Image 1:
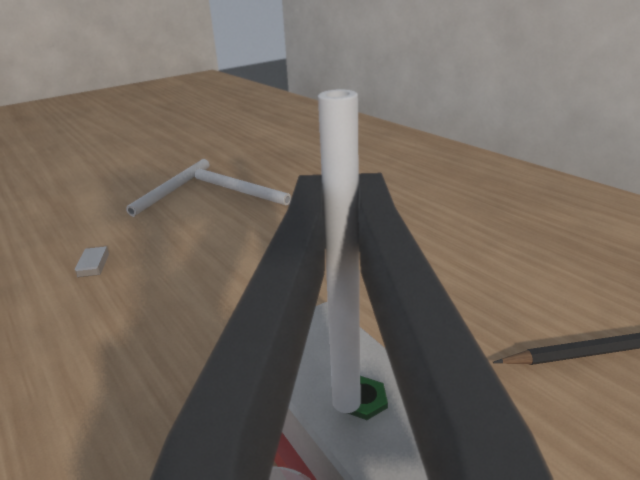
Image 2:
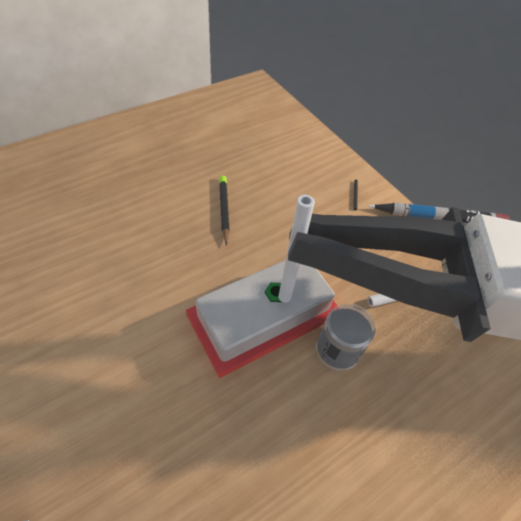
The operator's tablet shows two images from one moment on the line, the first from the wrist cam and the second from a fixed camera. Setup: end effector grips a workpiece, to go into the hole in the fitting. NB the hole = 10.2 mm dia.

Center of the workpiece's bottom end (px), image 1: (346, 402)
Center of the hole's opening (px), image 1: (363, 393)
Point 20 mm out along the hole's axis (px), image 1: (363, 352)
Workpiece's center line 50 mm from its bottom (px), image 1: (343, 286)
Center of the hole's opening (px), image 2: (276, 291)
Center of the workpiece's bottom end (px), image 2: (284, 296)
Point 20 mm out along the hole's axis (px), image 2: (279, 277)
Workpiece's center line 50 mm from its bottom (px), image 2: (293, 260)
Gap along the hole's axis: 3.0 mm
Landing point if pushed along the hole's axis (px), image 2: (284, 298)
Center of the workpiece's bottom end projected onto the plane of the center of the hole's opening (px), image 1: (346, 407)

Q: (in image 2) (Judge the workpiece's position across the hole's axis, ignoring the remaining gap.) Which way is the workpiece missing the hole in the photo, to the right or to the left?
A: It's missing it to the right.

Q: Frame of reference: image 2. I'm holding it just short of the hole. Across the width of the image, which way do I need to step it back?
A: To the left.

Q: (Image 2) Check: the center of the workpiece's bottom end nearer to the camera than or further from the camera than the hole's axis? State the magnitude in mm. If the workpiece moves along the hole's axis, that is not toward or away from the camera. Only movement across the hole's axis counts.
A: Nearer, 5.6 mm

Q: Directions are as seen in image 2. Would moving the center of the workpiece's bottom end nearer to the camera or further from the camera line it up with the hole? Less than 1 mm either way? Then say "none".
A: Further

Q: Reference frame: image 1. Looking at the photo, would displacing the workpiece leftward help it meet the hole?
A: No

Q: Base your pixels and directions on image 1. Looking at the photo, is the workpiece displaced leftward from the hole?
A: Yes
